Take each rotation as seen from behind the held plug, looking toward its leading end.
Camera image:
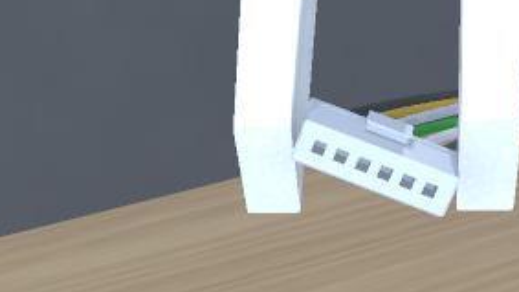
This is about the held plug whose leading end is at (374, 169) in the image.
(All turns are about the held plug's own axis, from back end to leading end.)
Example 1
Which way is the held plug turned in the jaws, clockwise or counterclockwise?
counterclockwise
